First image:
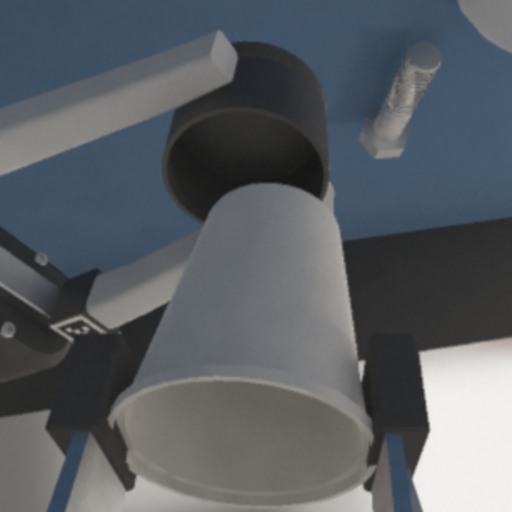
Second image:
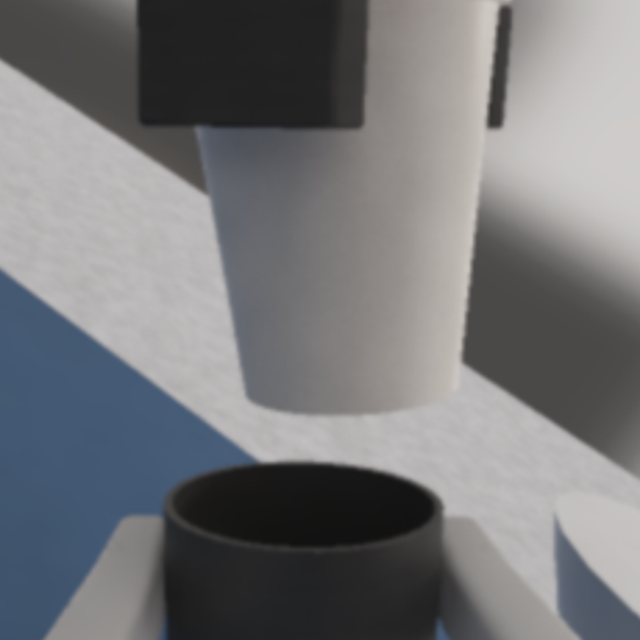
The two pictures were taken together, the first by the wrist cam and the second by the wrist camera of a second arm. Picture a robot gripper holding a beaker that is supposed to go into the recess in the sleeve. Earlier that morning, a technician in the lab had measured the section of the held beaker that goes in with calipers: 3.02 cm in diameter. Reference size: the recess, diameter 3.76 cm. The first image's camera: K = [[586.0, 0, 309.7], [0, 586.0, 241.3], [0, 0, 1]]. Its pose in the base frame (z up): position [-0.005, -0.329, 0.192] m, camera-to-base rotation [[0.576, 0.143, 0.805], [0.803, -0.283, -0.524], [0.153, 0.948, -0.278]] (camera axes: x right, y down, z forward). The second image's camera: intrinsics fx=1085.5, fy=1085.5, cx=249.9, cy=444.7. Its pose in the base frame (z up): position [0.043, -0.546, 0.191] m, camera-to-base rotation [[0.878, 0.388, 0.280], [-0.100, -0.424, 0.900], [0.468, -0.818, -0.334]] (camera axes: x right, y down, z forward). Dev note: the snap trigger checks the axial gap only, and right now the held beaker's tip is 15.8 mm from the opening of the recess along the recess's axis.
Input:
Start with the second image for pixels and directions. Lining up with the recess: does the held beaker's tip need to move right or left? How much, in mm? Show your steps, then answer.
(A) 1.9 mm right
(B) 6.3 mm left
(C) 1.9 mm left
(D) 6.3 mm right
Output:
Tip at [350, 386], recess at [303, 500]
Gap along the axis ≈ 15.8 mm
Pushed straight in, it lands at [346, 491]
Its miss has a component of 43.2 px right
Scale that way ≈ 6.9 px/mm
Offset = 43.2 / 6.9 = 6.3 mm
Answer: B
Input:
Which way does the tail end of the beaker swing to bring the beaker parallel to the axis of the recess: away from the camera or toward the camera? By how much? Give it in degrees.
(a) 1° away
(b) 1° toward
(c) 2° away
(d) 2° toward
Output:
c
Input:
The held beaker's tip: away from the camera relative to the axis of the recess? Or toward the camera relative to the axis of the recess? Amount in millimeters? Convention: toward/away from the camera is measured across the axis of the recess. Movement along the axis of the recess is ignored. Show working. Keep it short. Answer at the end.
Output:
The second image: tip at [350, 386], recess at [303, 500]
The first image: tip at [273, 236], recess at [246, 178]
Let g be the gap along the axis, d the offset away from the second image's camera, and s the offset to the right in the second image
s ≈ 6.3 mm
In the second image it looks 16.4 mm out along the axis: 0.95 g + 0.32 d - 0.01 s = 16.4
In the first image it looks 7.3 mm across the axis (right is positive): 0.83 d + 0.56 s = 7.3
Solving: g = 15.8 mm, d = 4.5 mm
Answer: away, 4.5 mm
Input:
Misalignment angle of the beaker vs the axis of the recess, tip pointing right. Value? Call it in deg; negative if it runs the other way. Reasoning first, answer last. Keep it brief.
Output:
Tip at [350, 386]
30 mm back along its center line: [341, 171]
If it were straight, that would be at [357, 170]
The difference has a component of 15.5 px left
At about 7.42 px/mm, that's 15.5 / 7.42 = 2.1 mm
Its tail end leans asin(2.1 / 30) = 4° that way, so its tip points right
Answer: 4
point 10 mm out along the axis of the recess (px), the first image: [243, 206]
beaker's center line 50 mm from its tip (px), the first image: [244, 443]
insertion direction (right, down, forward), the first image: [-0.01, -0.73, 0.69]
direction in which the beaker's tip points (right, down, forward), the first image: [0.05, -0.69, 0.72]
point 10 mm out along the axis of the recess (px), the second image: [304, 433]
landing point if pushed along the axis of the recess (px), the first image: [275, 189]
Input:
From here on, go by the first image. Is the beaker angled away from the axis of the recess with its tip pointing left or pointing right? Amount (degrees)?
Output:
right, 4°
